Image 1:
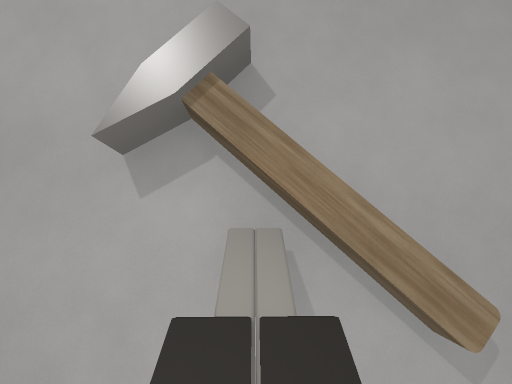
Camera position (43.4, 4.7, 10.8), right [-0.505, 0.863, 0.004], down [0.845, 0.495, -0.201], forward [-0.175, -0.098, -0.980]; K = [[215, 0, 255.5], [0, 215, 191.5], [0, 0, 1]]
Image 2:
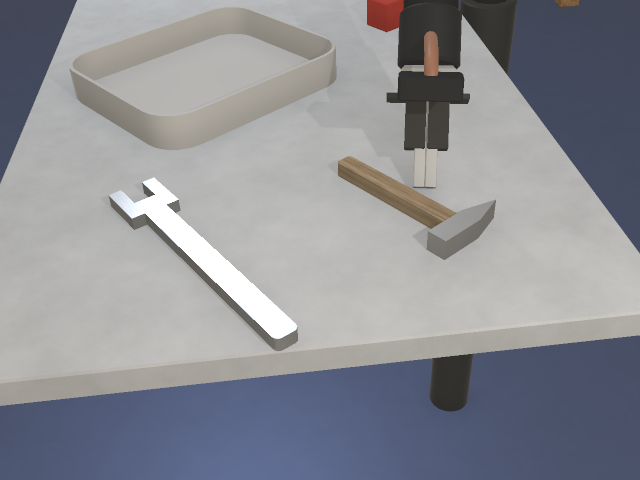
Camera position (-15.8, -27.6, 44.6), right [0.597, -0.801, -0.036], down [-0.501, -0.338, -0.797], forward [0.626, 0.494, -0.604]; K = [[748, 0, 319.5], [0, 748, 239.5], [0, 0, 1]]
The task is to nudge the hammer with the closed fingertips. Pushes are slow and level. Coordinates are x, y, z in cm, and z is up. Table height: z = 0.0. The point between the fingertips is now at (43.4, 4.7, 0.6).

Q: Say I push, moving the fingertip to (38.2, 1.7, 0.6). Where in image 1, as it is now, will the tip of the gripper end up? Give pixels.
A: (255, 117)

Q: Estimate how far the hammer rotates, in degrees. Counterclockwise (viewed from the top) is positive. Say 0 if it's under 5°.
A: 31

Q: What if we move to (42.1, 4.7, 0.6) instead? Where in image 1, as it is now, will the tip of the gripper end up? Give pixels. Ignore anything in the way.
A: (269, 211)

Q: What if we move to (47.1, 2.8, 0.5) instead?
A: (177, 287)
